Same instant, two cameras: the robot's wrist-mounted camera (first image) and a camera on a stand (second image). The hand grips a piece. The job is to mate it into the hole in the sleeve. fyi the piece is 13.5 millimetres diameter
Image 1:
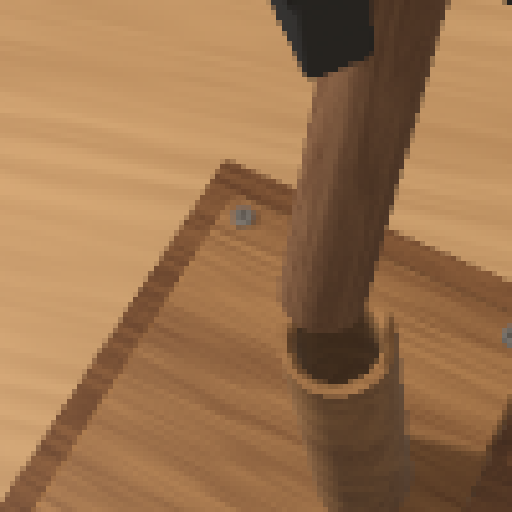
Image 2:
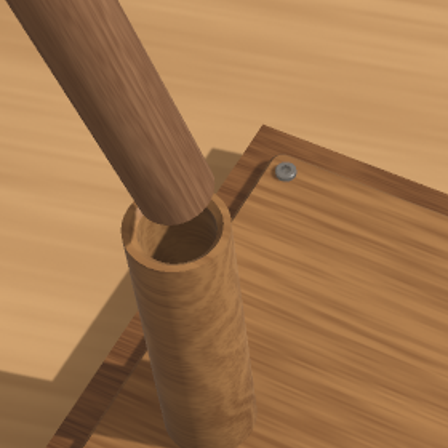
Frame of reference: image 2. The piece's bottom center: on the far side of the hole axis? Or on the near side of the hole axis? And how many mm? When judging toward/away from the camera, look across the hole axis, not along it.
Near side, 2.0 mm
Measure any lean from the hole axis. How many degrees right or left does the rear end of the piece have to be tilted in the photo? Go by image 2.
12° right.
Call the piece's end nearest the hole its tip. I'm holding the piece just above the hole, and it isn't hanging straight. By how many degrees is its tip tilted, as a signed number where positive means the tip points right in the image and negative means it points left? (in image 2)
12°
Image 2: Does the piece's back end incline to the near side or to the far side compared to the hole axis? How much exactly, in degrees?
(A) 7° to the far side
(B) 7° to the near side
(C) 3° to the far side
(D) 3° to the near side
D
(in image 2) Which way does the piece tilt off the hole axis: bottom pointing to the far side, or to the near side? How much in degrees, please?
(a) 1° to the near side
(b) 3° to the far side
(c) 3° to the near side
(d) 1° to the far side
b
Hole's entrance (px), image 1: (337, 338)
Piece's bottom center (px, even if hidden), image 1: (322, 295)
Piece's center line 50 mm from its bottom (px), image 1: (368, 92)
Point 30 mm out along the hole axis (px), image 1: (321, 251)
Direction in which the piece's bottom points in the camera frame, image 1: [-0.16, 0.66, 0.73]
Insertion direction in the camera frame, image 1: [0.03, 0.60, 0.80]
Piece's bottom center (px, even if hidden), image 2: (176, 192)
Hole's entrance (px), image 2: (176, 226)
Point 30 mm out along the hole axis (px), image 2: (155, 114)
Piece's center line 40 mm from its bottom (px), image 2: (92, 50)
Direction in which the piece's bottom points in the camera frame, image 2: [0.21, 0.46, 0.86]
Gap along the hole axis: 12.1 mm
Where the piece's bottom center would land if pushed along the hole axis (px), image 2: (184, 234)
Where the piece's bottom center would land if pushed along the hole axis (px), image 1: (328, 328)
